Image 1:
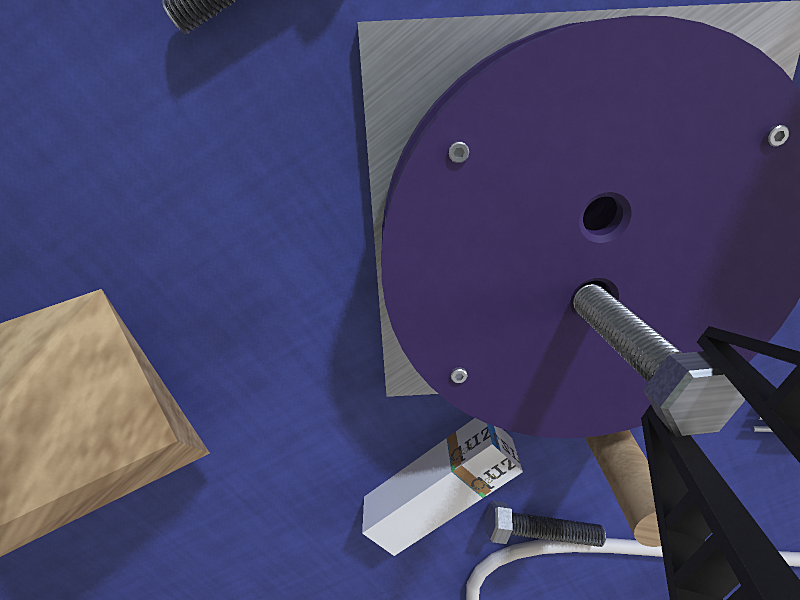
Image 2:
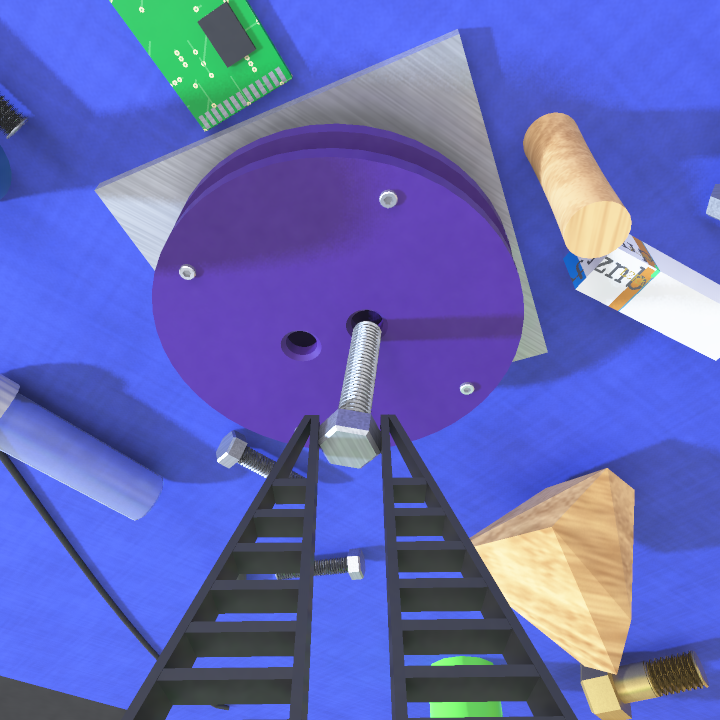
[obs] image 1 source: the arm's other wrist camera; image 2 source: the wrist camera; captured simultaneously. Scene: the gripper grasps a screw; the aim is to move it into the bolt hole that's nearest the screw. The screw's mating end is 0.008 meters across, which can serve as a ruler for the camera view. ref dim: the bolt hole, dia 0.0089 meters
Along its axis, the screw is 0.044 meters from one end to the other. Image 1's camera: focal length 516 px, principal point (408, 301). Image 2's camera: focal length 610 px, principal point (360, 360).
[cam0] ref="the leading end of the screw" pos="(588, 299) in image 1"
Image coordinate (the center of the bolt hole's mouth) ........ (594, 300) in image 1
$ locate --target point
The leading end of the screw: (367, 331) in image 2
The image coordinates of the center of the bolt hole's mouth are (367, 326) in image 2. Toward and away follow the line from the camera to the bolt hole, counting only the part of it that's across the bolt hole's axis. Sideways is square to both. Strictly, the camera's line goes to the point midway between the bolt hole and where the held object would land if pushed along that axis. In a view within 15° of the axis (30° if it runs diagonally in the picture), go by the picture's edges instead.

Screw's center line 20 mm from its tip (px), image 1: (631, 337)
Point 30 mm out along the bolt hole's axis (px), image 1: (652, 371)
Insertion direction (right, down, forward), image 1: [-0.03, -0.44, 0.90]
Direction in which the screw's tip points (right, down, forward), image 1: [-0.11, -0.39, 0.92]
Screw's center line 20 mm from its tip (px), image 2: (359, 379)
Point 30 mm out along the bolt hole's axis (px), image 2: (364, 405)
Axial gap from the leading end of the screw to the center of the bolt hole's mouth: 0.5 mm
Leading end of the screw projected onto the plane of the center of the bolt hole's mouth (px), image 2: (367, 330)
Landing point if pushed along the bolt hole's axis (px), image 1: (588, 298)

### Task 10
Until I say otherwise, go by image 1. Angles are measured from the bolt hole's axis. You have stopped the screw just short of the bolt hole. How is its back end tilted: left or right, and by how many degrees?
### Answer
Right, 5°

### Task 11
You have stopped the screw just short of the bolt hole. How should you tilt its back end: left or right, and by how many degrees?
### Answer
Left, 5°

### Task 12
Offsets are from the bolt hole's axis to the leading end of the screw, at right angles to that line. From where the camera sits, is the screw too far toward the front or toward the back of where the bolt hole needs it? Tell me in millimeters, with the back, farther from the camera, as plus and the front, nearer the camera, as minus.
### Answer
-1.4 mm

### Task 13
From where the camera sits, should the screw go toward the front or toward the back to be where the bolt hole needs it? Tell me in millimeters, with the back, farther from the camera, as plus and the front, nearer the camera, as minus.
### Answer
+1.4 mm

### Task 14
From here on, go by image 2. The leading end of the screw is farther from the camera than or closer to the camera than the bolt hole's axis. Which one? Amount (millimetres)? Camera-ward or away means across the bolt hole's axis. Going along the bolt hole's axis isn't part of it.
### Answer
1.7 mm farther

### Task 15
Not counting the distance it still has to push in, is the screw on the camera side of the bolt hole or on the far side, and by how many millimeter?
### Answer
On the far side, 1.7 mm.

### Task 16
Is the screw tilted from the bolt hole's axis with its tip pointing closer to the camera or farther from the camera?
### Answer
Farther
